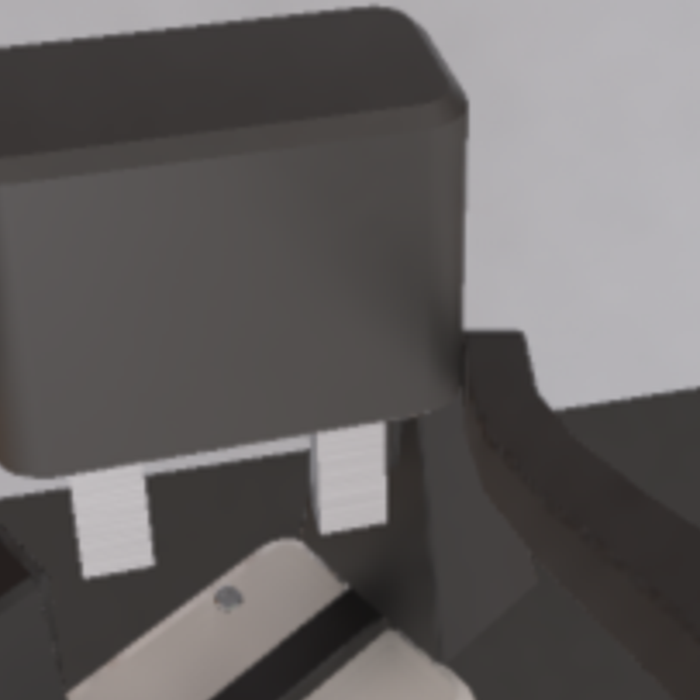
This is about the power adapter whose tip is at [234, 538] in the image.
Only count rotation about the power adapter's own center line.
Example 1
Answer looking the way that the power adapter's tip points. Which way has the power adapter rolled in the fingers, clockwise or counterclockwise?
Counterclockwise

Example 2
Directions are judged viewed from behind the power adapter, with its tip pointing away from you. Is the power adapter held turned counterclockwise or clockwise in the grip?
Counterclockwise

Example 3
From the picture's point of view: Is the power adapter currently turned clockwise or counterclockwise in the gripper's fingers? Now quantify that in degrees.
Counterclockwise, 16°
